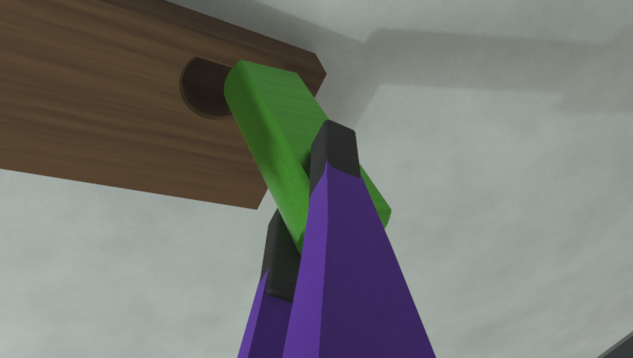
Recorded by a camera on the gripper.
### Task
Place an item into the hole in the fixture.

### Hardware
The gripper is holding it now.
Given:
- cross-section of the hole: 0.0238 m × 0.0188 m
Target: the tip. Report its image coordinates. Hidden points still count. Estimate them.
(260, 84)
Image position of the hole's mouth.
(221, 86)
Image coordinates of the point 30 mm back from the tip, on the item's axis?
(297, 146)
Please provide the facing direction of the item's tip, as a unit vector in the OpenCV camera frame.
[-0.40, -0.68, 0.62]
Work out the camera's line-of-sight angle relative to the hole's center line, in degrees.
30°
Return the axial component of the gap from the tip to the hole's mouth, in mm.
7.4 mm
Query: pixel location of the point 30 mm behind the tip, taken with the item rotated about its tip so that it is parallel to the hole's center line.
(279, 141)
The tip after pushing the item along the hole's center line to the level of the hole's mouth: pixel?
(256, 72)
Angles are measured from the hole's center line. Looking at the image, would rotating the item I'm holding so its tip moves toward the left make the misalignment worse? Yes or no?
Yes
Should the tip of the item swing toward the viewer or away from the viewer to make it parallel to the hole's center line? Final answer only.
away
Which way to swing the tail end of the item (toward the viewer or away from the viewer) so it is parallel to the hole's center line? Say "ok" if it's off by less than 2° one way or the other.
toward
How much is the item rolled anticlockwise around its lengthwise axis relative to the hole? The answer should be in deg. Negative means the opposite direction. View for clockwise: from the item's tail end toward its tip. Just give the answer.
0
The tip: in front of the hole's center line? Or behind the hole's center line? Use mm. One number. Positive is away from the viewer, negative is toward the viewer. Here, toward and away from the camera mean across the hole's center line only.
-1.9
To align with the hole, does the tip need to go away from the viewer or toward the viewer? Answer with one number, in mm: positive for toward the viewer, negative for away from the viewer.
-1.9
